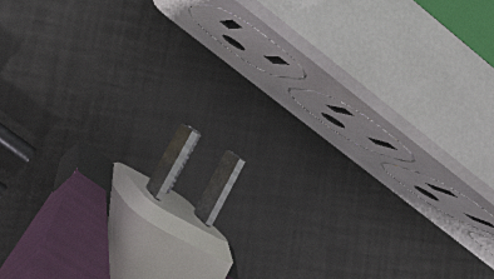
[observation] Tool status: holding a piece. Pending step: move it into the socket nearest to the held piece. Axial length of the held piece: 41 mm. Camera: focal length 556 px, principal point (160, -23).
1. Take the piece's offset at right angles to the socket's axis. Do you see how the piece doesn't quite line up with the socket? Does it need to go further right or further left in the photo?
It needs to go further left.

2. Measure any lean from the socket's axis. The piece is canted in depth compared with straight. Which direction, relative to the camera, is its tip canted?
Toward the camera

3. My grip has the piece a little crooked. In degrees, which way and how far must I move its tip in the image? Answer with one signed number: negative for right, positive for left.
-4°

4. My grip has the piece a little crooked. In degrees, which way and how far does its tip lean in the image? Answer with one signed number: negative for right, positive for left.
4°

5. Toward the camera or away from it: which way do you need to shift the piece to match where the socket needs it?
Toward

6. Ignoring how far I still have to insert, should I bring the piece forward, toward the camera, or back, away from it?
I should bring it forward.
